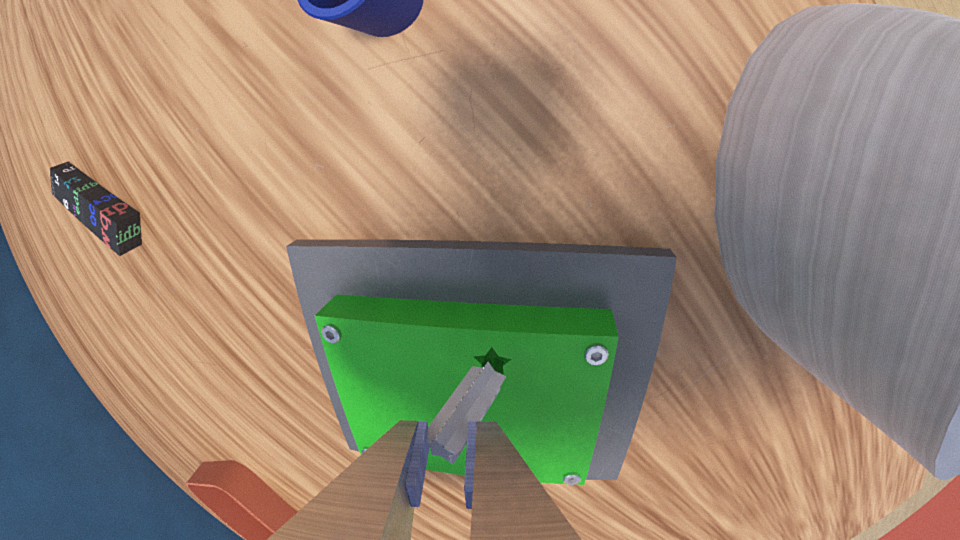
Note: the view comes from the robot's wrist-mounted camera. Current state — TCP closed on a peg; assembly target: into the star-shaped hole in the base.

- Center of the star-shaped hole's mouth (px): (492, 362)
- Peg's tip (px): (489, 374)
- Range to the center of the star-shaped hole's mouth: 10.9 cm
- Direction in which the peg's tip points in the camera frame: [0.45, -0.49, 0.75]
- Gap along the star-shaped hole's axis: 10 mm
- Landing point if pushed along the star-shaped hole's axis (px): (495, 351)
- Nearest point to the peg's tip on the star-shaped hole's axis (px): (486, 386)
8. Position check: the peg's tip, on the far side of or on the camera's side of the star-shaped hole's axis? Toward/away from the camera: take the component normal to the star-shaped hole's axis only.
Camera's side
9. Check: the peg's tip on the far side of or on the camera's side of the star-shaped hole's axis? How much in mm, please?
4 mm to the camera's side
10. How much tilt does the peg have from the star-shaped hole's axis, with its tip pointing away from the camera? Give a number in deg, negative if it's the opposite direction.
-10.5
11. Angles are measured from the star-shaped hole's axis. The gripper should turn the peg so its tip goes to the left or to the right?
So the tip goes to the left.
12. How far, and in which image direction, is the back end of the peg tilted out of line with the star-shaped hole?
15.4° to the left
